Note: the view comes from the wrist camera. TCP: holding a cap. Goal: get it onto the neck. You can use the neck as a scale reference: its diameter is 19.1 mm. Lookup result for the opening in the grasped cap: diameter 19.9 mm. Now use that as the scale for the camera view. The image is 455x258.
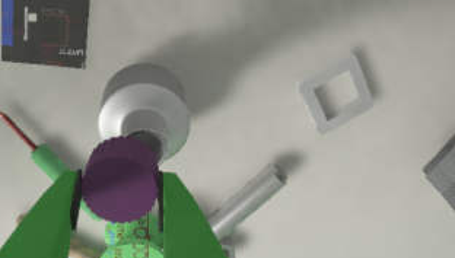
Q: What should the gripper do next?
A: Swing the cap's rear end 3° to the right and 5° away from the viewer, pivoting on its leading end. Move the cap 7 mm to the right. Then push it straight on.
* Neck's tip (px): [143, 150]
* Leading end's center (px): [123, 168]
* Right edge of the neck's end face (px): [168, 152]
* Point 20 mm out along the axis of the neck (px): [142, 180]
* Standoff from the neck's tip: 12 mm
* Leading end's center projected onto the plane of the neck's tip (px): [124, 150]
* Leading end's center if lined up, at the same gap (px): [143, 168]
